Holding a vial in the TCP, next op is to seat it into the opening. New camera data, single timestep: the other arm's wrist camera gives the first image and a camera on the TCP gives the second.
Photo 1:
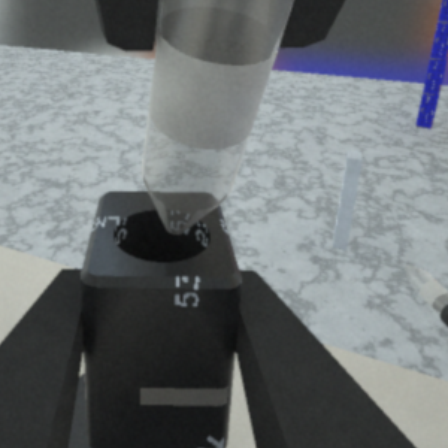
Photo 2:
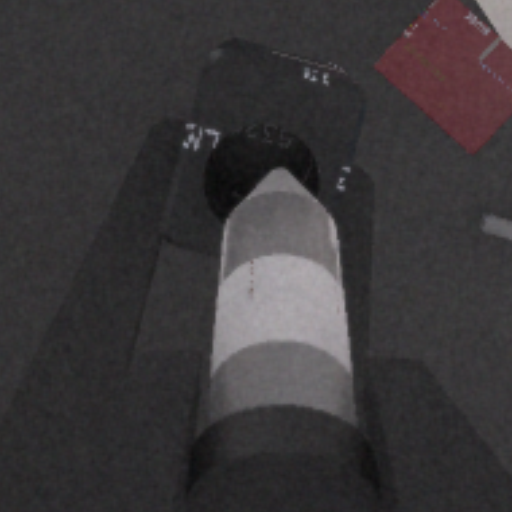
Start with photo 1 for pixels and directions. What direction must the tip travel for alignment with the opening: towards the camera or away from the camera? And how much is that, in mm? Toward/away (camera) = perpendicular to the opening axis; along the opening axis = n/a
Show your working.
Photo 1: tip at (175, 225), opening at (161, 233)
Photo 2: tip at (279, 179), opening at (261, 181)
Let g be the gap along the axis, d the offset away from photo 1's camera, and s the offset to the right in photo 1
s ≈ 3.1 mm
In photo 1 it looks 1.8 mm out along the axis: 0.85 g + 0.52 d - 0.01 s = 1.8
In photo 2 it looks -0.6 mm out along the axis: 0.22 g - 0.94 d + 0.25 s = -0.6
Solving: g = 1.1 mm, d = 1.7 mm
So: 1.7 mm towards
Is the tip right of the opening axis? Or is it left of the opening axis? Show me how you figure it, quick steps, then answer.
Tip at (175, 225), opening at (161, 233)
Gap along the axis ≈ 1.0 mm
Pushed straight in, it lands at (175, 229)
Its miss has a component of 13.5 px right
Scale that way ≈ 4.43 px/mm
Offset = 13.5 / 4.43 = 3.0 mm
So: right
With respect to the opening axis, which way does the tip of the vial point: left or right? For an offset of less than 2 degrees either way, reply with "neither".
left
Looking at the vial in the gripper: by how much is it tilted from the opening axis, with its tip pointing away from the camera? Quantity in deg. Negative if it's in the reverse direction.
21
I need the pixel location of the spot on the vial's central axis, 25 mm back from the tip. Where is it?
(193, 144)
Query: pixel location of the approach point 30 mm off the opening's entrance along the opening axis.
(164, 104)
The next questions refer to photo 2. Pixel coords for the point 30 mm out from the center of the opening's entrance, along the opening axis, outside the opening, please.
(258, 226)
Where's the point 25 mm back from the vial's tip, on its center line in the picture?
(280, 270)
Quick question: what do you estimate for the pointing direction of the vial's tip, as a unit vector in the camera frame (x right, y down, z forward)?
[0.01, -0.44, 0.90]
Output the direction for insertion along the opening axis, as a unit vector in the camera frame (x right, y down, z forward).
[0.00, -0.06, 1.00]
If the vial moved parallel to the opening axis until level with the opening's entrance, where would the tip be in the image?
(279, 177)
